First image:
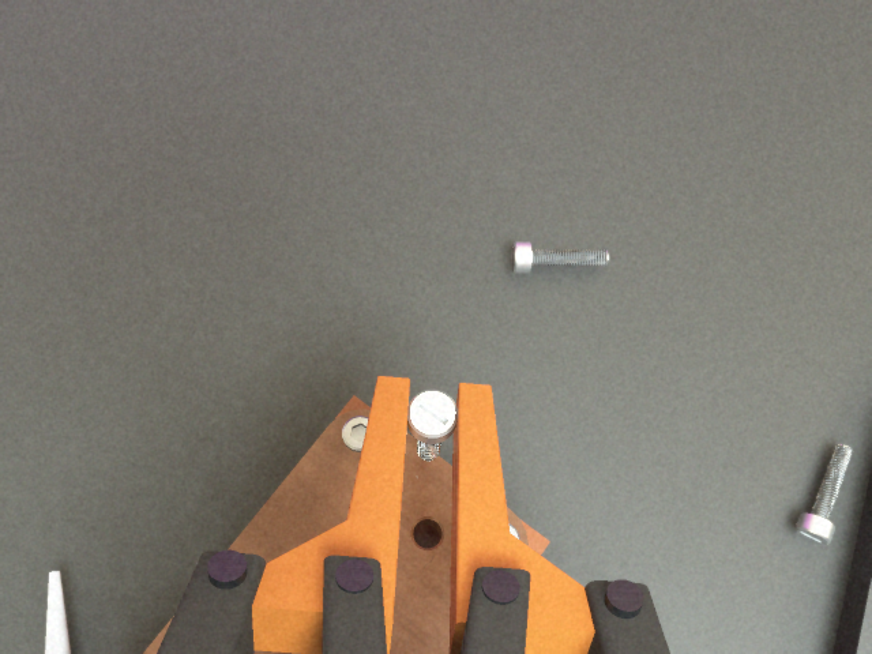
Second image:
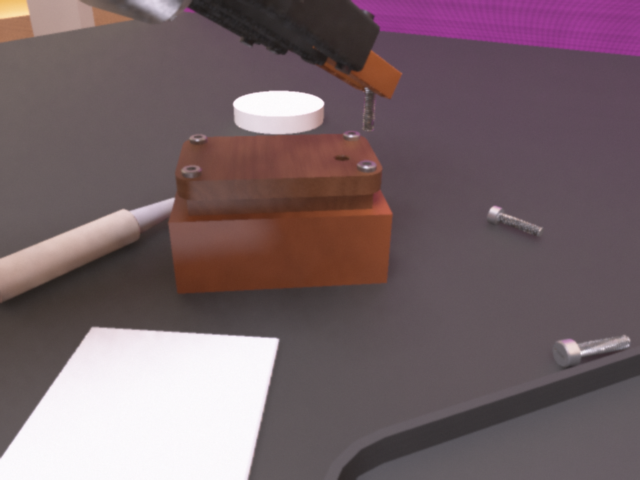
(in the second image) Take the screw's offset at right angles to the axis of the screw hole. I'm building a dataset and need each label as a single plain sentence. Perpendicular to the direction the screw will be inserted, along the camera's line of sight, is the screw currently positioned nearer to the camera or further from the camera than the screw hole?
It is positioned further from the camera.
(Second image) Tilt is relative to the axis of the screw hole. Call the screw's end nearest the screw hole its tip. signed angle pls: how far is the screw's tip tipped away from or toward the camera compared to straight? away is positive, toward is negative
-2°
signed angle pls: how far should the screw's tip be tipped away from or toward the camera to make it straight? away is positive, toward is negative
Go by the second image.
+2°
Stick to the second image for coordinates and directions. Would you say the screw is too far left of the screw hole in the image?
No
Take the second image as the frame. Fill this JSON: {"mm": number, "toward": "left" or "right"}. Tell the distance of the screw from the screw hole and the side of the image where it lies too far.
{"mm": 8.6, "toward": "right"}
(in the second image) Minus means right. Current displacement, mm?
-8.6 mm
